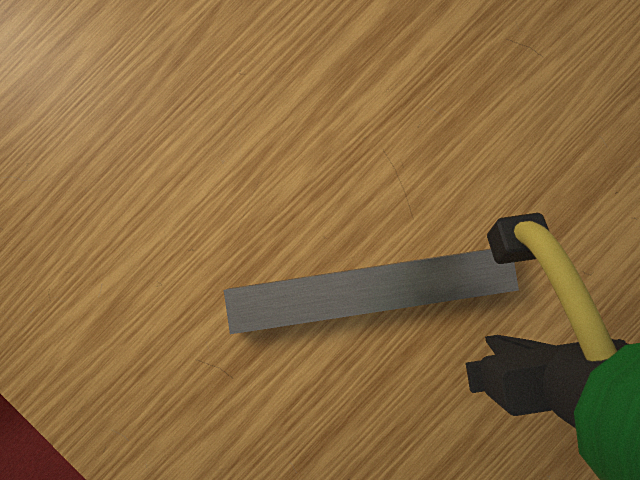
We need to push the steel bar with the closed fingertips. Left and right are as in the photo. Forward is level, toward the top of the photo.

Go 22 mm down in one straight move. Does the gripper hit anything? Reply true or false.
true
